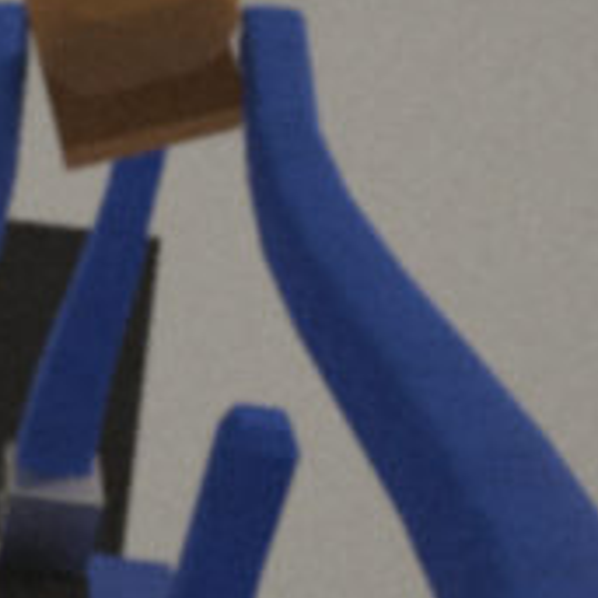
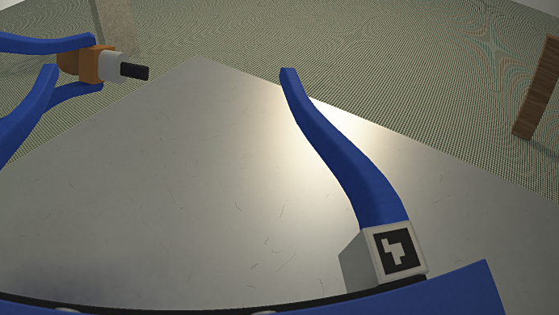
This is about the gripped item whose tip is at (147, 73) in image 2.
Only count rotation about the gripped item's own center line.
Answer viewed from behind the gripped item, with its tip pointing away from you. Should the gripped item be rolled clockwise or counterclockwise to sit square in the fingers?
clockwise

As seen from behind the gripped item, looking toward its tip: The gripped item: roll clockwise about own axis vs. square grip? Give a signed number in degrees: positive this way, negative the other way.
-15

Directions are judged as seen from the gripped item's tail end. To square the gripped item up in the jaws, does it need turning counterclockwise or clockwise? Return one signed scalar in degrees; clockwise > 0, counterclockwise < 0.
15
